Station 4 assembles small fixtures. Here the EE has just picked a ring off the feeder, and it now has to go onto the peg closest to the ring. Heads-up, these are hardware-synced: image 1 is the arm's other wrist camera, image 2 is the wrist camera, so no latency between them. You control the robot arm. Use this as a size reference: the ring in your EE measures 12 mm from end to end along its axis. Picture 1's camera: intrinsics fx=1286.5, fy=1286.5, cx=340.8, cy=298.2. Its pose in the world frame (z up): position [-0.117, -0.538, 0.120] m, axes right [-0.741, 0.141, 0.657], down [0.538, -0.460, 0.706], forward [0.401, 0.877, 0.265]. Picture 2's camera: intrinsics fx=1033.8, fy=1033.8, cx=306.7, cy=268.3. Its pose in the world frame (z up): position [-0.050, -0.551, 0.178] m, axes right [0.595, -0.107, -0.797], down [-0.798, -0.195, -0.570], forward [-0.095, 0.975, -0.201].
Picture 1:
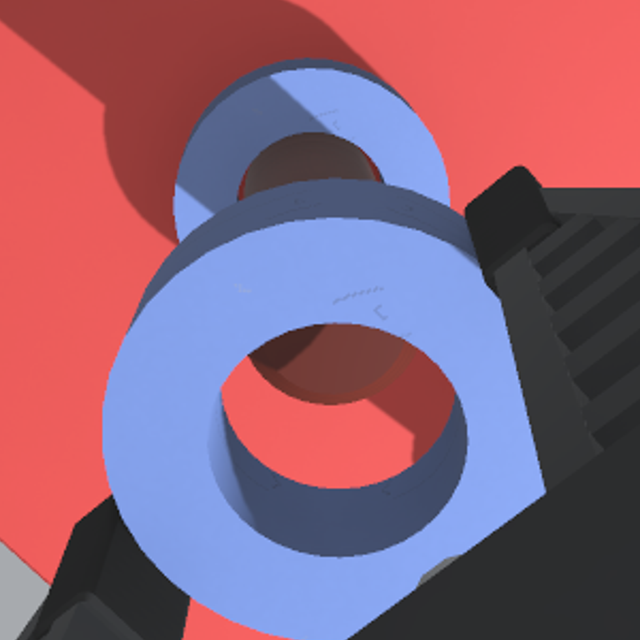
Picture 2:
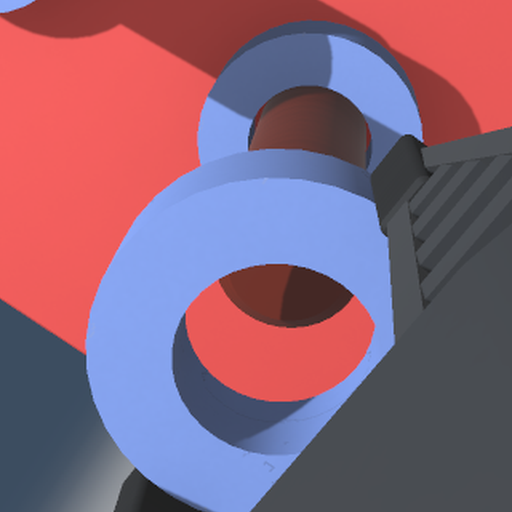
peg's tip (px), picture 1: [333, 325]
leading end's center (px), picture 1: [338, 384]
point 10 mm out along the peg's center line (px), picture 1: [339, 359]
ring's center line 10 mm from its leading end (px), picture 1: [337, 434]
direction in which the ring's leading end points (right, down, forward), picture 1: [0.00, -0.35, 0.94]
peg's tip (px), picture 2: [287, 266]
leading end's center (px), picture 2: [280, 316]
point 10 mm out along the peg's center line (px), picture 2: [281, 302]
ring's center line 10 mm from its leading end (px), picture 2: [277, 355]
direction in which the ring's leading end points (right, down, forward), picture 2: [0.00, -0.35, 0.94]
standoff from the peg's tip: 0.0149 m
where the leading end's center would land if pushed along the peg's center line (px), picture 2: [290, 262]
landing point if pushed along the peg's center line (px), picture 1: [329, 329]
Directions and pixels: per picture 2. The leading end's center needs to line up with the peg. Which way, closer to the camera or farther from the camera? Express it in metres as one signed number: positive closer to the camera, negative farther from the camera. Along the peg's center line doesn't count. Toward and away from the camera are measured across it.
-0.0006
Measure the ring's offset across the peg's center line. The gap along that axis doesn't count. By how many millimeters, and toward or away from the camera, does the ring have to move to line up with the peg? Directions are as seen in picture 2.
0.6 mm away from the camera.
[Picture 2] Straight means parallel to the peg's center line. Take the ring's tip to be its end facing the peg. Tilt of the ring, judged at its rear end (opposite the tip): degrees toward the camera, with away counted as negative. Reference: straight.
4°
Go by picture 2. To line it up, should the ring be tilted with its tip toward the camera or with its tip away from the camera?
Tilt it 4° with its tip toward the camera.
